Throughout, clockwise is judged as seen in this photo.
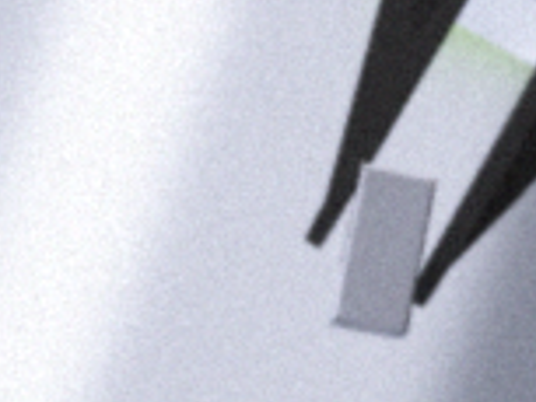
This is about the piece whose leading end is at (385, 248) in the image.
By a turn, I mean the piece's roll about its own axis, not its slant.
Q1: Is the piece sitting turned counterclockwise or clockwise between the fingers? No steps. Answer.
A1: Counterclockwise
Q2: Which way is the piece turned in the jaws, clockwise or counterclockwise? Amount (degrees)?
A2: 19° counterclockwise
